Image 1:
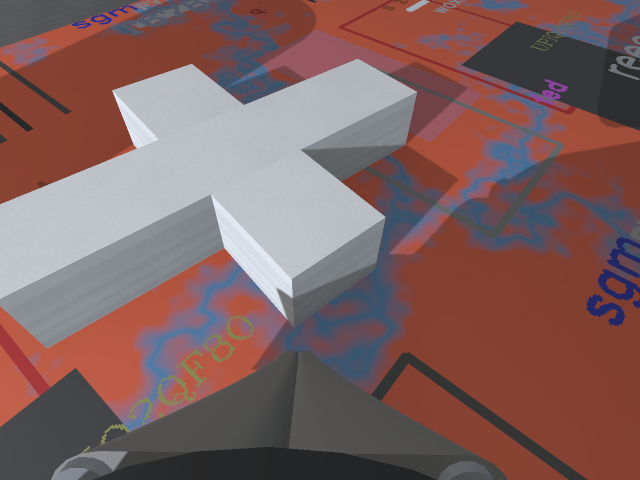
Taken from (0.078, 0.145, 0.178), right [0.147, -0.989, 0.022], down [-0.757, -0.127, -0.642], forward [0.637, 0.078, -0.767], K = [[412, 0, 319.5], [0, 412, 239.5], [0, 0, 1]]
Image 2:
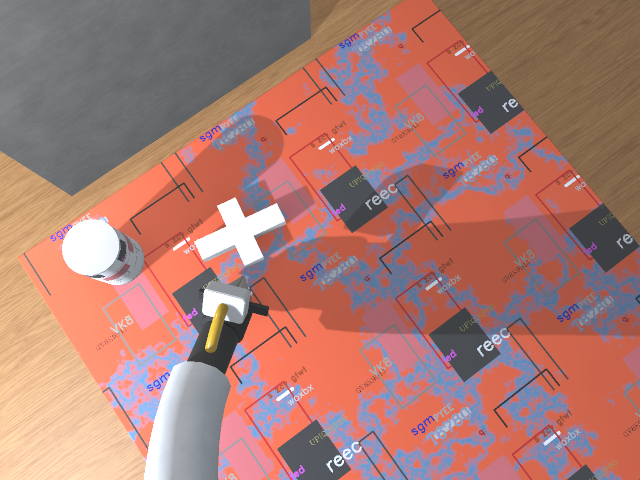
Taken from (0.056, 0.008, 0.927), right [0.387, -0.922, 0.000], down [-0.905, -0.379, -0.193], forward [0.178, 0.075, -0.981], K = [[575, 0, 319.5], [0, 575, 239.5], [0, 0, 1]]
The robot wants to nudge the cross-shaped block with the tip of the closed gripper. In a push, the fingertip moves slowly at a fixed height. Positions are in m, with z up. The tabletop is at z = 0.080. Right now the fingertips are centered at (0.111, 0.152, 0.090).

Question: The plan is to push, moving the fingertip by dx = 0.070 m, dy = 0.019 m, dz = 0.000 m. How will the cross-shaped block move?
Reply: It slides, and turns counterclockwise by about 25° (seen from above).

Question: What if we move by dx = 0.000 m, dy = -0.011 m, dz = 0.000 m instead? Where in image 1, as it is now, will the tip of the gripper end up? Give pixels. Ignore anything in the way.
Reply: (347, 389)

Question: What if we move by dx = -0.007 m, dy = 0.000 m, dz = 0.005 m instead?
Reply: (291, 406)
